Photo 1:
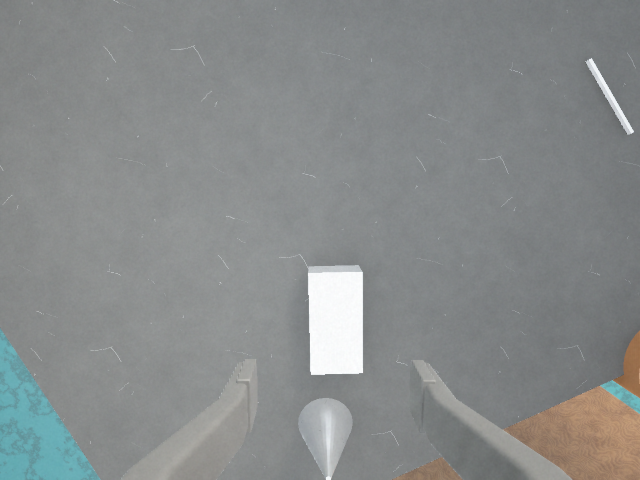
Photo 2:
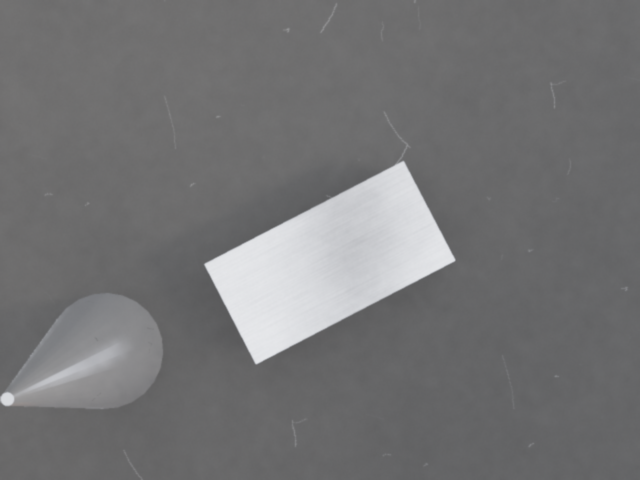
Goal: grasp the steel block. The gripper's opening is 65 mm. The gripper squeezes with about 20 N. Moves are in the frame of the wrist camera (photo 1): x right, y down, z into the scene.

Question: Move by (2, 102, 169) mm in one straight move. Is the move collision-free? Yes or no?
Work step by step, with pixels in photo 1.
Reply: Path of the gripper's tip: (333, 383) to (328, 427)
Height above the table: 172 mm to 20 mm
Nothing is in the way.
Answer: Yes

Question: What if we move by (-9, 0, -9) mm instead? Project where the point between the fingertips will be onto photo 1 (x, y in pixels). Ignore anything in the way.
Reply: (312, 392)

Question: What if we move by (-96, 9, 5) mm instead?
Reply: (114, 401)
